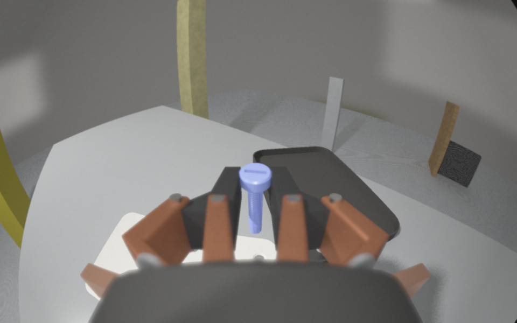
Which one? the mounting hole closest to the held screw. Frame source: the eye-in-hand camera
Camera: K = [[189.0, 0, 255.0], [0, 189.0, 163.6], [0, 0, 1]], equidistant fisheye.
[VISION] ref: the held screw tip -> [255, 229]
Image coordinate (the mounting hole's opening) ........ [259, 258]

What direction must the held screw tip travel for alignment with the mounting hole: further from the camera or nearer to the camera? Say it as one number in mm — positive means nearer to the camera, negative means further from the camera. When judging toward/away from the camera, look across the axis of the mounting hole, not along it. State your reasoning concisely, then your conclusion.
Tip at [255, 229], mounting hole at [259, 258]
Gap along the axis ≈ 43.6 mm
Pushed straight in, it lands at [255, 257]
Its miss has a component of 1.2 px further from the camera
Scale that way ≈ 1.07 px/mm
Offset = 1.2 / 1.07 = 1.1 mm
Answer: 1.1

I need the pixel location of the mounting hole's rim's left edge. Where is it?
[254, 258]

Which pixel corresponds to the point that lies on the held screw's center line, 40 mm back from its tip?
[255, 183]

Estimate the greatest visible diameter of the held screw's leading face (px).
12 px

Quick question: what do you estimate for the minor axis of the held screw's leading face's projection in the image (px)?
10 px

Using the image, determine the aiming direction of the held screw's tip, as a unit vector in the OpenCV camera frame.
[0.00, 0.80, 0.60]

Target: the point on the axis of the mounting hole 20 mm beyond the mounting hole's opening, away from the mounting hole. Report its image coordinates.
[259, 247]
